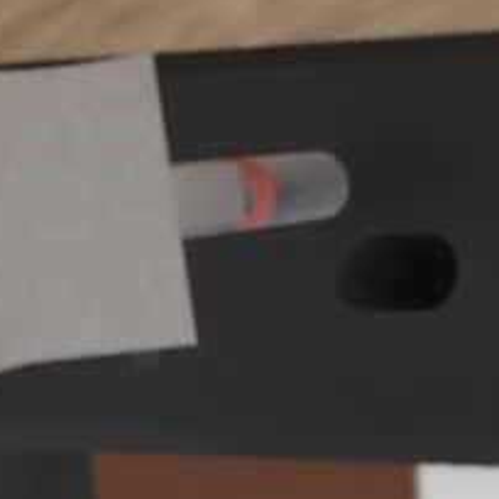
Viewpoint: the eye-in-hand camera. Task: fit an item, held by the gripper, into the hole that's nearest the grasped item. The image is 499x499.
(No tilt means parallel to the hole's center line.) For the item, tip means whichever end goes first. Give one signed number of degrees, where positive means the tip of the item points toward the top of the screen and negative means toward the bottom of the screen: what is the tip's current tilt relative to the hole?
8

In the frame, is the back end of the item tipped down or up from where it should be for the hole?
down

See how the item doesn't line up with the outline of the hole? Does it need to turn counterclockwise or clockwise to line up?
clockwise

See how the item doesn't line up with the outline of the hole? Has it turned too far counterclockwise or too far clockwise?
counterclockwise

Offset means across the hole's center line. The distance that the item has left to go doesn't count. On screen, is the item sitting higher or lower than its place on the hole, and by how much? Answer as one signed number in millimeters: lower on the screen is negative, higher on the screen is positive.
+5.0 mm

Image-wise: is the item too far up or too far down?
Too far up

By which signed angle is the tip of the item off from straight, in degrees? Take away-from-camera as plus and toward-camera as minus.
+2°

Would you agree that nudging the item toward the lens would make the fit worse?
No
